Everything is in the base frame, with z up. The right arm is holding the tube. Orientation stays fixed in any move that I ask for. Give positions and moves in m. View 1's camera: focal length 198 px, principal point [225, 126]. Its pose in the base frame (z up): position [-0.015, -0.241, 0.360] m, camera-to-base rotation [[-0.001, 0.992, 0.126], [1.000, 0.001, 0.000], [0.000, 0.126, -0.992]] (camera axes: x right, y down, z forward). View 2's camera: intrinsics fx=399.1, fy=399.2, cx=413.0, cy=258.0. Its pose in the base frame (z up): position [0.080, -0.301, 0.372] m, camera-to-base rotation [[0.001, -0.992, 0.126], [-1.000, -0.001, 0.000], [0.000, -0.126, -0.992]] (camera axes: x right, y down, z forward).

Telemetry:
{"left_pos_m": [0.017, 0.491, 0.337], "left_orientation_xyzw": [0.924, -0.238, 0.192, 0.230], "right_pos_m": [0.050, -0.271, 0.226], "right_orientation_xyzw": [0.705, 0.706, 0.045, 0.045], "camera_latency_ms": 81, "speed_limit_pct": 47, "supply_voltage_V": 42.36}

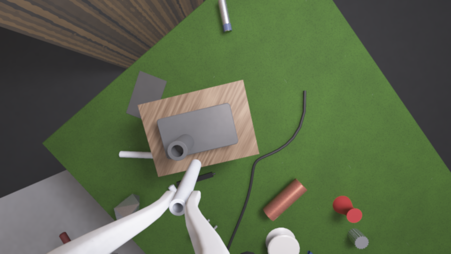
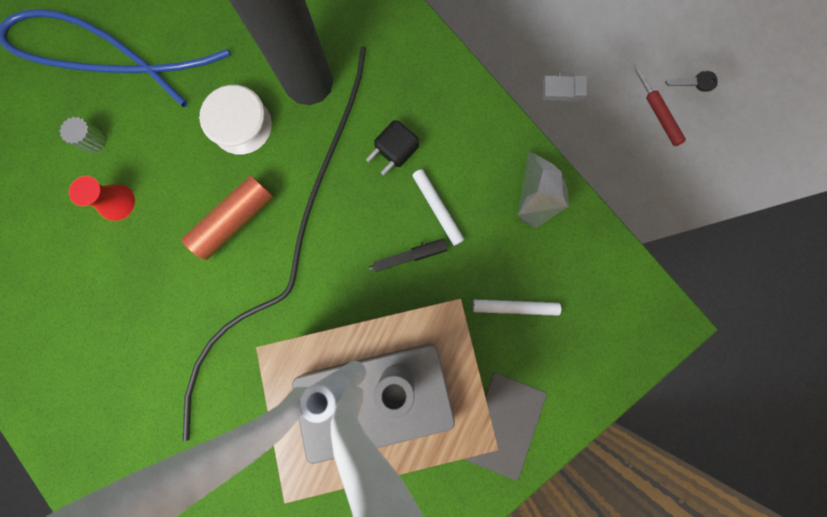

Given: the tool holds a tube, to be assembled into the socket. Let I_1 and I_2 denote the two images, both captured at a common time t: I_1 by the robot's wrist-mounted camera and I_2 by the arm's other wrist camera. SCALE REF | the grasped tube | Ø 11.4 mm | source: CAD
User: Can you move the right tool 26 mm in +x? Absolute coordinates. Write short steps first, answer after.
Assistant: Now at [0.050, -0.271, 0.226]
Move by [0.026, 0.000, 0.000]
x: 0.050 + 0.026 = 0.076
y: -0.271 + 0.000 = -0.271
z: 0.226 + 0.000 = 0.226
Answer: [0.076, -0.271, 0.226]
